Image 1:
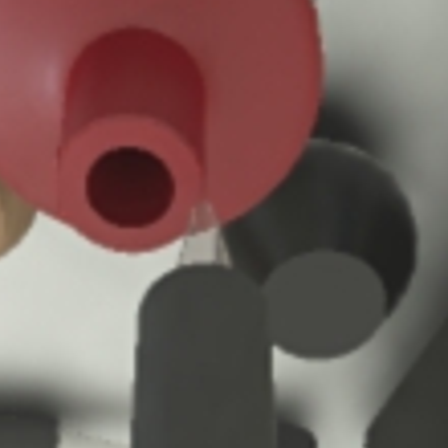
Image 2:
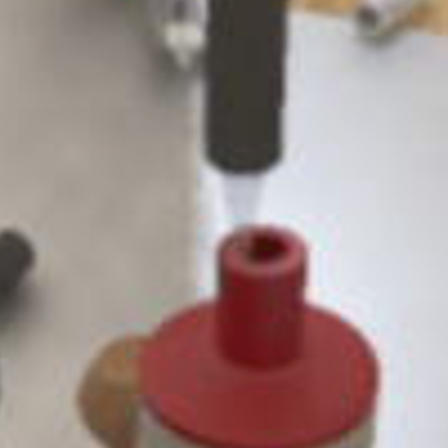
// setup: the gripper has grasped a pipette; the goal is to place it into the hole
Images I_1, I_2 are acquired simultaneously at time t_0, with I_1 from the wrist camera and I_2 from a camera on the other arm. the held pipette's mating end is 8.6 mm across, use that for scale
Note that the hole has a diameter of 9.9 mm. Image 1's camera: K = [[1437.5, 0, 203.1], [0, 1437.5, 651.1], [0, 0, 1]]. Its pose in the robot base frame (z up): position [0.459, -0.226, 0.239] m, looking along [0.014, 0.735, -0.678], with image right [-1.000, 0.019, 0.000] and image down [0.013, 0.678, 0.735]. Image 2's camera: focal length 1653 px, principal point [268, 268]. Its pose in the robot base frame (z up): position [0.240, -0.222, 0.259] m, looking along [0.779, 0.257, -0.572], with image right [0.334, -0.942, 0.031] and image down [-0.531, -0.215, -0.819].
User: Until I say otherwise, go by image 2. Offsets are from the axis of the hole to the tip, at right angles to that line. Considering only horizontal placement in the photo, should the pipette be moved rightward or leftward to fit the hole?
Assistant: It should be moved rightward.
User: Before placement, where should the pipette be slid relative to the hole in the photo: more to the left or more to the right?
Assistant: It should be slid more to the right.
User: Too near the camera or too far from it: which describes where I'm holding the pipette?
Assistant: Too near the camera.
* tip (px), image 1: [203, 208]
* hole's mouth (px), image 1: [129, 188]
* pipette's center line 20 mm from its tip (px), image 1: [203, 313]
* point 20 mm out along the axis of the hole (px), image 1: [122, 292]
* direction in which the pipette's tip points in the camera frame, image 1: [0.00, -0.73, 0.68]
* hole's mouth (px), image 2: [262, 248]
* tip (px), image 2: [240, 260]
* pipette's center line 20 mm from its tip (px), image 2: [243, 161]
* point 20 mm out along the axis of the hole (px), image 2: [266, 150]
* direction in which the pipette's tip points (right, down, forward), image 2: [-0.03, 0.82, 0.57]
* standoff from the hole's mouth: 2 mm
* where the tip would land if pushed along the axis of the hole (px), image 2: [240, 271]
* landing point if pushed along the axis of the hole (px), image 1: [203, 197]
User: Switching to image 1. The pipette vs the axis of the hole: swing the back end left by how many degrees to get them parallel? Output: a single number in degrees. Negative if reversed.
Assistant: 0
